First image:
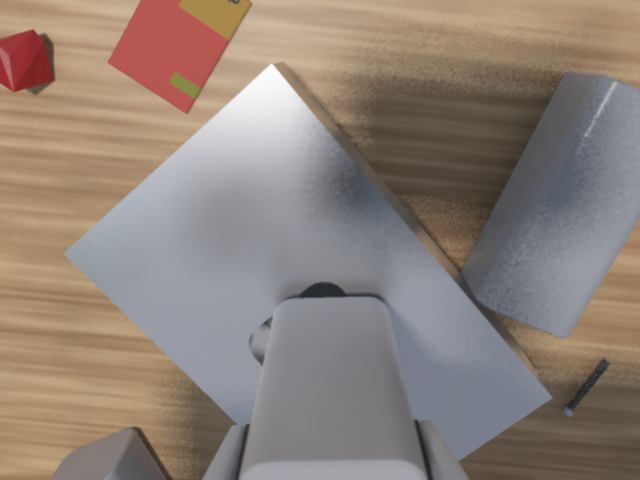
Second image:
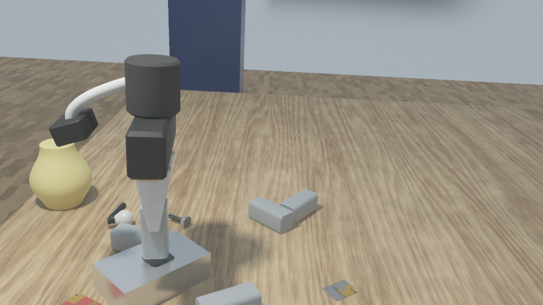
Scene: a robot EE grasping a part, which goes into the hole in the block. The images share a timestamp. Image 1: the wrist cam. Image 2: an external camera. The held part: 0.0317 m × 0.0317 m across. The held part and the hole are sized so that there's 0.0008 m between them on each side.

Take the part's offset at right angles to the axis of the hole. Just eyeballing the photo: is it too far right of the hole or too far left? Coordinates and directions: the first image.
It's too far right.
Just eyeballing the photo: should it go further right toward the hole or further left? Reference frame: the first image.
It should go further left.
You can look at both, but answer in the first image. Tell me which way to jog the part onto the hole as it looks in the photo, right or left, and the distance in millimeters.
Left, 3.3 millimeters
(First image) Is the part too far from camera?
No
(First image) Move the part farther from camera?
Yes
